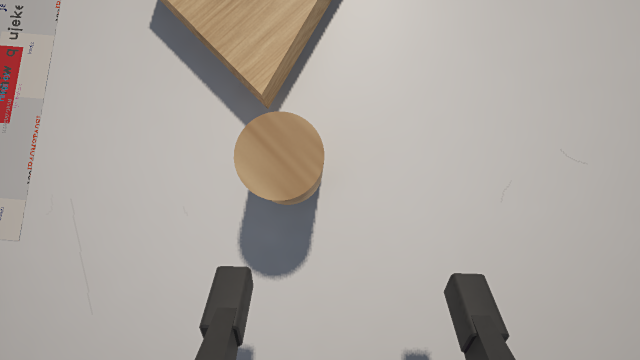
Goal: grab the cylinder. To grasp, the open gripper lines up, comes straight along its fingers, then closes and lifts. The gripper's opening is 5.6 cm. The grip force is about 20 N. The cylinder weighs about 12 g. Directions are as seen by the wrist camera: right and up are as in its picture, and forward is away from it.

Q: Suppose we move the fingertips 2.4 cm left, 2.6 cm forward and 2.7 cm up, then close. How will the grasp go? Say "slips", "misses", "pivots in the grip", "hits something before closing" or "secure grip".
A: secure grip
